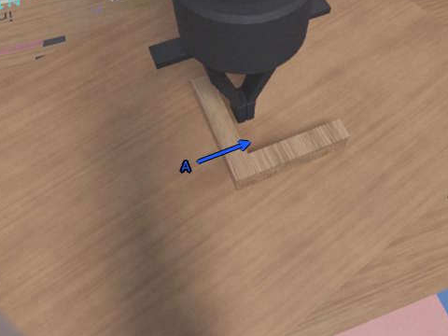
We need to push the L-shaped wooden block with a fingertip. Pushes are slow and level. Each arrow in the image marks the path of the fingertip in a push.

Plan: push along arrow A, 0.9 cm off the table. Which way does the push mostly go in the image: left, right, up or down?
right

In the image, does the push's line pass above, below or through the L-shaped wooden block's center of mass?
Through it

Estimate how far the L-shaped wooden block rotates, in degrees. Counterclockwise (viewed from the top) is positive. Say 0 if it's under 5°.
0
